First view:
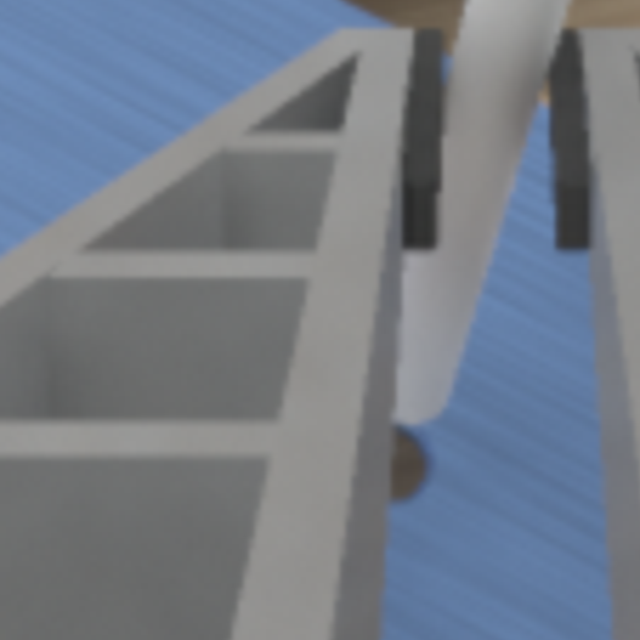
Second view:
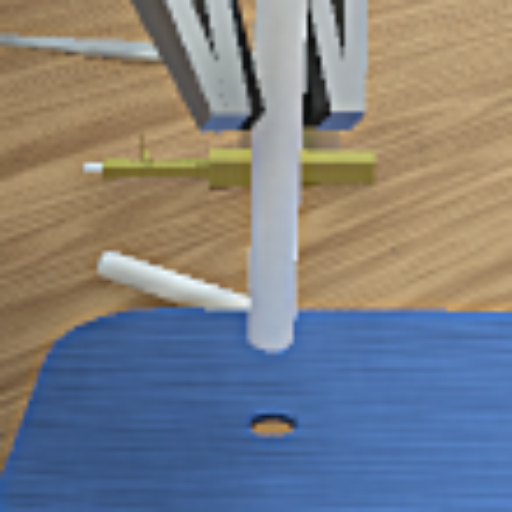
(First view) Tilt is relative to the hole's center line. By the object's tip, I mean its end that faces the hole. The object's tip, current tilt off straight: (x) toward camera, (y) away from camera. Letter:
x
